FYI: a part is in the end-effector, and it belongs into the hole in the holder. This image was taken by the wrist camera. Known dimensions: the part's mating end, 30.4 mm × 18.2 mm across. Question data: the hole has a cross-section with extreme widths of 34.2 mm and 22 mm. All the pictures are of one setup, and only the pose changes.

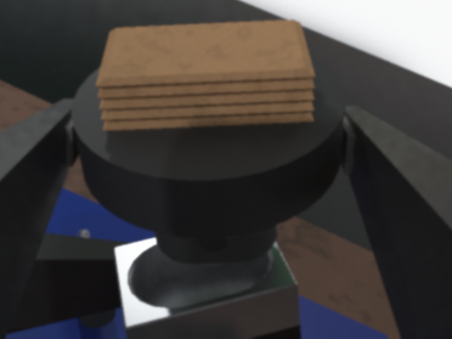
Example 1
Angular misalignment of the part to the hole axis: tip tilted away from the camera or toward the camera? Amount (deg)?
away, 7.7°
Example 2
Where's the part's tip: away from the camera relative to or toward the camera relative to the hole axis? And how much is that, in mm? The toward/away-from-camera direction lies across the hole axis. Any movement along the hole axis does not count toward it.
away, 4.5 mm
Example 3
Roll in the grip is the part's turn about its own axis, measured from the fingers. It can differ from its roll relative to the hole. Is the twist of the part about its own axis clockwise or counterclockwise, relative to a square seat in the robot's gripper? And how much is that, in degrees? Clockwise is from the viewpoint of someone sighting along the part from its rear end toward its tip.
counterclockwise, 1.2°
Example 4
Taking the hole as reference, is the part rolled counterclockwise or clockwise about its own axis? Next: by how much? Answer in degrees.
clockwise, 13.3°
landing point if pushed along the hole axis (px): (218, 249)

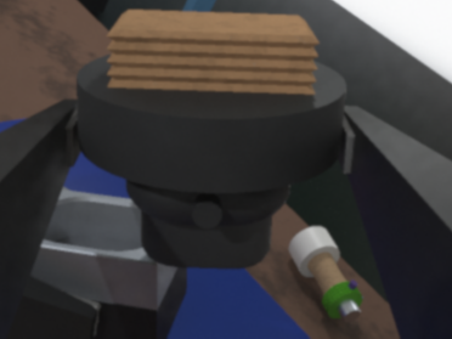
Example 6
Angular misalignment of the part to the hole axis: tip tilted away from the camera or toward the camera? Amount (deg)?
toward, 0.5°
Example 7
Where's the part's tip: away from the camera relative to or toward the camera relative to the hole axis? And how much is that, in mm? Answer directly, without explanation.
toward, 17.3 mm
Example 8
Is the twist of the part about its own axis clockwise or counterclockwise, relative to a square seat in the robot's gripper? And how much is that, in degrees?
0.0°
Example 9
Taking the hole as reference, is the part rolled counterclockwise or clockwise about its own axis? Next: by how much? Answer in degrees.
counterclockwise, 12.6°
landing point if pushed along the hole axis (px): (205, 257)

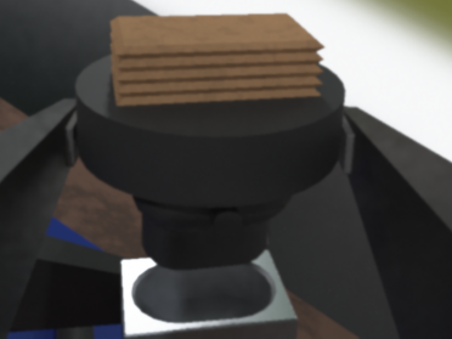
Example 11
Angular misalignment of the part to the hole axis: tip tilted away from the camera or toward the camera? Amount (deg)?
away, 2.4°
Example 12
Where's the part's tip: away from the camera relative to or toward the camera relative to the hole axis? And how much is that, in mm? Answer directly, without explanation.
toward, 1.7 mm
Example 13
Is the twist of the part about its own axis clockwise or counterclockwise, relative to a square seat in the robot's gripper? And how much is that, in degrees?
counterclockwise, 11.8°
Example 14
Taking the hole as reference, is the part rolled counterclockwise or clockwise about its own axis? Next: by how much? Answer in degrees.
counterclockwise, 2.0°
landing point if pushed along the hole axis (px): (204, 292)

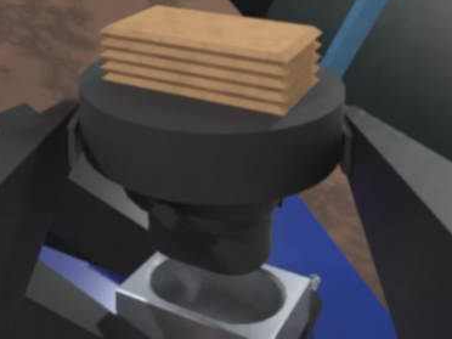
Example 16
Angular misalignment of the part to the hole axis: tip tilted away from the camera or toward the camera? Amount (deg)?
away, 2.6°
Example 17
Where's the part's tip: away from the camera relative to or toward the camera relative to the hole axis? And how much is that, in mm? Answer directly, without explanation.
toward, 2.5 mm
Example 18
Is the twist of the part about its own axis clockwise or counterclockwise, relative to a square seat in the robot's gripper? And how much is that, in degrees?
clockwise, 26.1°
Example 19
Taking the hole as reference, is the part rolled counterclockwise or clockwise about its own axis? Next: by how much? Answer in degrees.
counterclockwise, 1.3°
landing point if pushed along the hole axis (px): (207, 289)

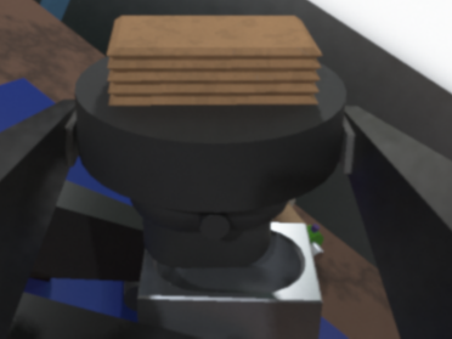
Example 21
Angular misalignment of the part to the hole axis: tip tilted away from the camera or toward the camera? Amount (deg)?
0.0°
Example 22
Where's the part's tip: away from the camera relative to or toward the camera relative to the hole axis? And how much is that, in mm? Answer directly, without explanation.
away, 3.4 mm
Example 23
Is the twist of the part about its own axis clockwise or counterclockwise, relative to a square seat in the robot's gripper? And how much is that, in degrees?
counterclockwise, 4.2°
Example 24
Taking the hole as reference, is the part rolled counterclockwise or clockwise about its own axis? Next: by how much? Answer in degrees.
counterclockwise, 4.2°
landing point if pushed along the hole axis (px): (206, 246)

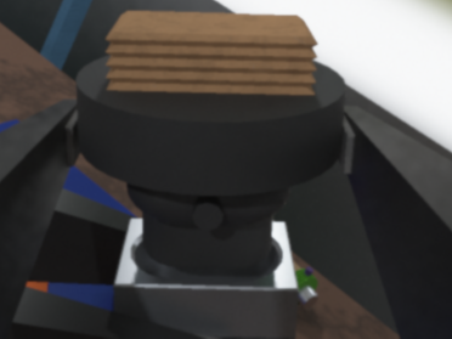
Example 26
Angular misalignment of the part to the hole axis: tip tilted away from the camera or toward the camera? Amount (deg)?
0.0°
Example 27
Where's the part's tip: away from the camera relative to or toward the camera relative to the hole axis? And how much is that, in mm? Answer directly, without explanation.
0.0 mm
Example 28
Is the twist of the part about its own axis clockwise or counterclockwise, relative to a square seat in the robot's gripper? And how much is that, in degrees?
0.0°
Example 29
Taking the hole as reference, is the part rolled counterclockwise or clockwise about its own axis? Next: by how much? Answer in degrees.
0.0°
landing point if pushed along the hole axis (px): (206, 250)
